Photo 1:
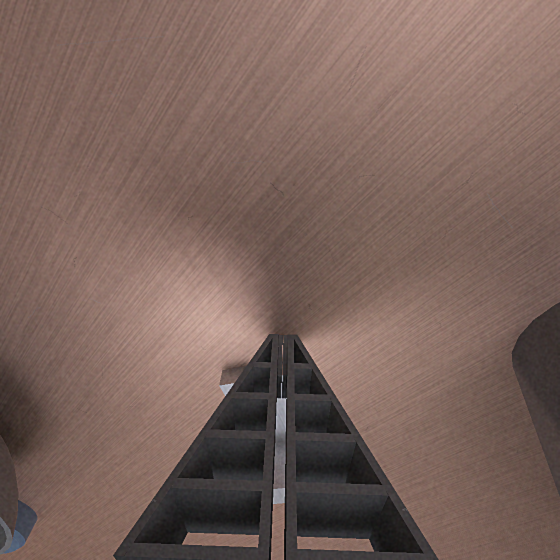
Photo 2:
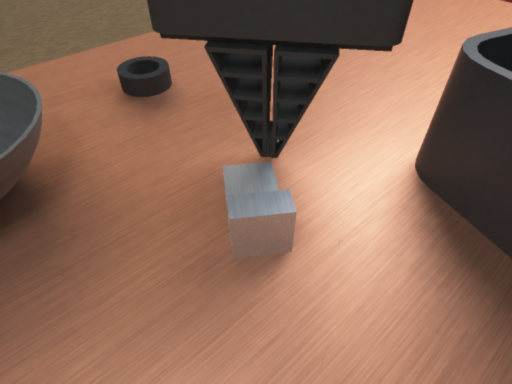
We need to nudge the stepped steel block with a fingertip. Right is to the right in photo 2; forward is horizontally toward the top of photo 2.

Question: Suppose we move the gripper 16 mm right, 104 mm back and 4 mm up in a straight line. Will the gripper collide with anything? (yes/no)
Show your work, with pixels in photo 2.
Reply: Path of the gripper's tip: (270, 151) to (304, 262)
Height above the table: 6 mm to 10 mm
After 9 mm, a finger hits the stepped steel block at (270, 161).
Answer: yes
